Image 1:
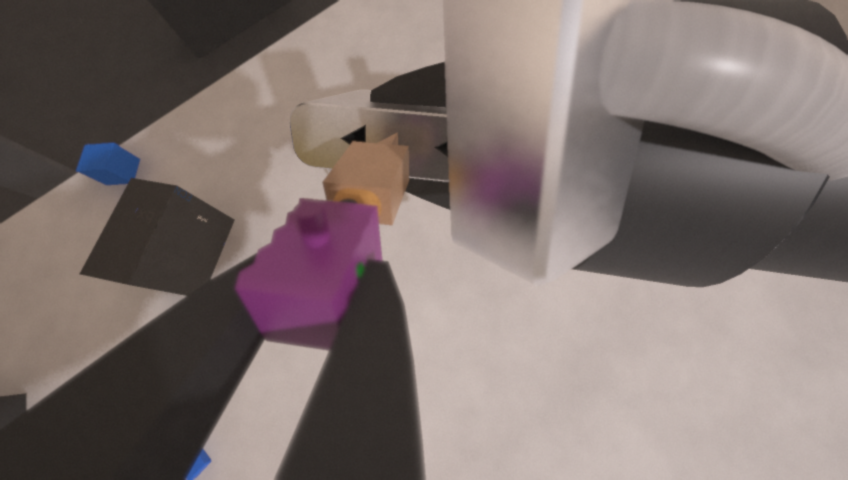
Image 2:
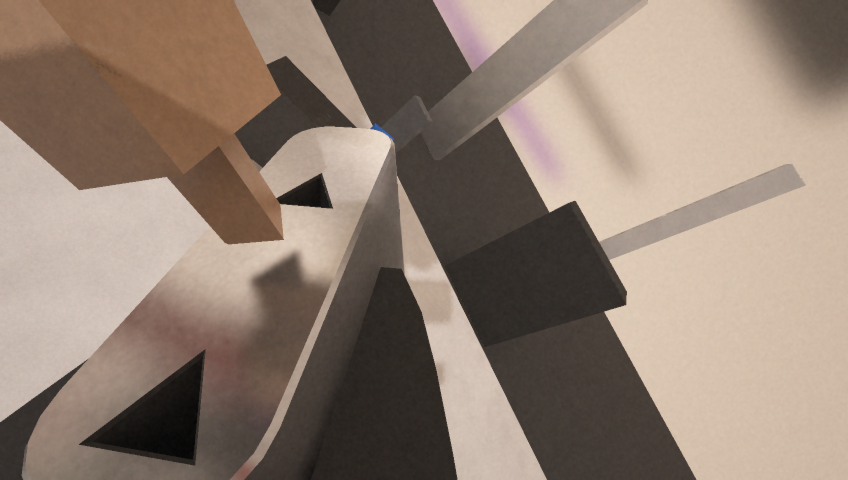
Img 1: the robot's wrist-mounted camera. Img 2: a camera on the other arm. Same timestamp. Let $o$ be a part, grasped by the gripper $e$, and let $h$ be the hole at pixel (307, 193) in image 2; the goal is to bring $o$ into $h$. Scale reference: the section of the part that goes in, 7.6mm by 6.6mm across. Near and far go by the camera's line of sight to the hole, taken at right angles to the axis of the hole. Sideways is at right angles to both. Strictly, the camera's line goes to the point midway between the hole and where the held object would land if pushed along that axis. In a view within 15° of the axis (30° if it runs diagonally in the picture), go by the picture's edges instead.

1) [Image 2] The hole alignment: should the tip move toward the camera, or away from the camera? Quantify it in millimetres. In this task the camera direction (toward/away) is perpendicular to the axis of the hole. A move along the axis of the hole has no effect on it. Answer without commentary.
Away, 10.0 mm
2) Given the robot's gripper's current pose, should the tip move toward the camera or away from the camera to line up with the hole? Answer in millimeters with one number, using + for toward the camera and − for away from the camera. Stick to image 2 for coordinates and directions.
-10.0
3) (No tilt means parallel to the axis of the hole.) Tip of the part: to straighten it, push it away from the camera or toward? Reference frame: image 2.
Away
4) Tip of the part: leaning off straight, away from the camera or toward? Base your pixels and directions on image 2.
Toward
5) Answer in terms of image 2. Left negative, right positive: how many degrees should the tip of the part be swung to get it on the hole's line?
-9.2°
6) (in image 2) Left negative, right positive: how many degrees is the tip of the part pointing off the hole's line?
9.2°
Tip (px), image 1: (391, 143)
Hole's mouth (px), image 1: (357, 139)
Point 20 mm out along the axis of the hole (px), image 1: (334, 155)
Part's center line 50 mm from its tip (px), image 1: (330, 256)
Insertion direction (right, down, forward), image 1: [0.12, -0.48, 0.87]
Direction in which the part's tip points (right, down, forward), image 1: [0.15, -0.65, 0.74]
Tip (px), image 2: (264, 229)
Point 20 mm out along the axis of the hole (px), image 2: (257, 40)
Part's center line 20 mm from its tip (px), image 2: (115, 27)
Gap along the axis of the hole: 3.8 mm
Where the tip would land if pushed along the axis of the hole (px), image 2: (275, 252)
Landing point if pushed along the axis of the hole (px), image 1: (393, 140)
